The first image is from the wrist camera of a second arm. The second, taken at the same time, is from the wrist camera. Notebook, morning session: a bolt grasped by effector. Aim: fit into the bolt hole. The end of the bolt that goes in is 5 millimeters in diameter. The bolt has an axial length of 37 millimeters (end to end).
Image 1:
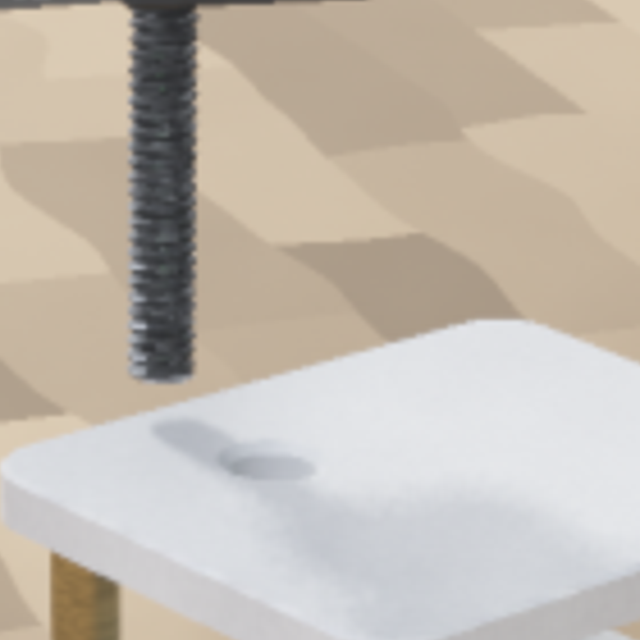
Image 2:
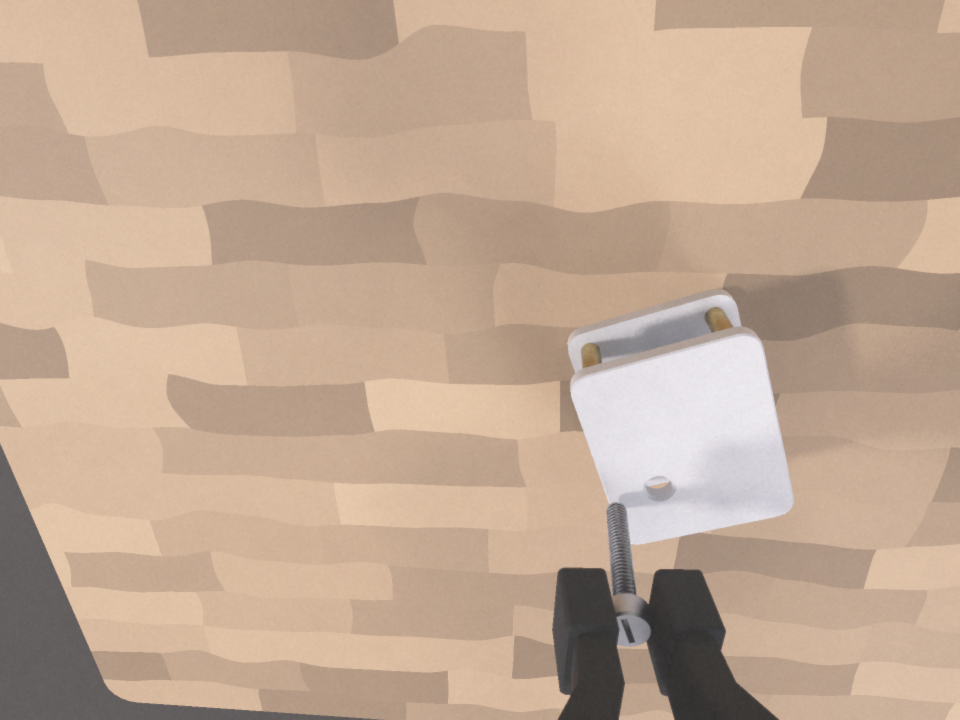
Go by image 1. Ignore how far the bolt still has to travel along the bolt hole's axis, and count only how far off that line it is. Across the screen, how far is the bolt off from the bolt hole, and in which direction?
7.9 mm to the left
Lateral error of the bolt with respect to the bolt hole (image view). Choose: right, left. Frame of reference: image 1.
Left
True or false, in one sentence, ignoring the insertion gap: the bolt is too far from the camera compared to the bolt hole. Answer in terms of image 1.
True, it is too far from the camera.
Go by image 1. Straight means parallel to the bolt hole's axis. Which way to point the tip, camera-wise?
Away from the camera.
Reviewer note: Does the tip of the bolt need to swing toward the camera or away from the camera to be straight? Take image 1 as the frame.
The tip needs to swing 2.2° away from the camera.
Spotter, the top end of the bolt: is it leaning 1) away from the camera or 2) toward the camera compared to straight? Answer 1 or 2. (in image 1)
1
